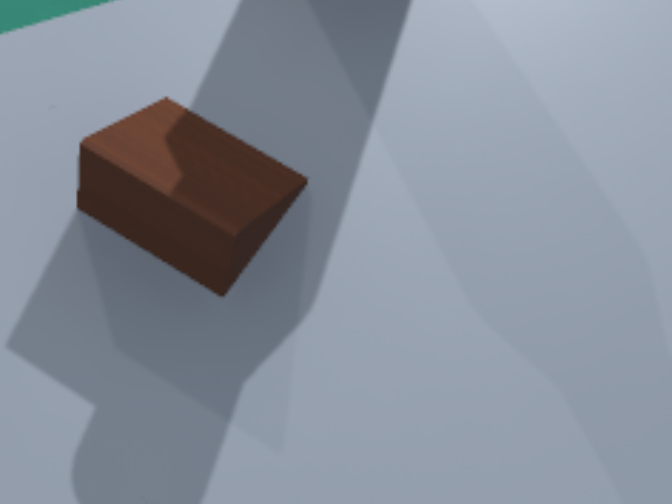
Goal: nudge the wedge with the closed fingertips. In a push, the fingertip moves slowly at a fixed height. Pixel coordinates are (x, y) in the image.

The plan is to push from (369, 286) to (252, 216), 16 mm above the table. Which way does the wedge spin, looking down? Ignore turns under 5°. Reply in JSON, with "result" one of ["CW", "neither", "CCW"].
{"result": "neither"}
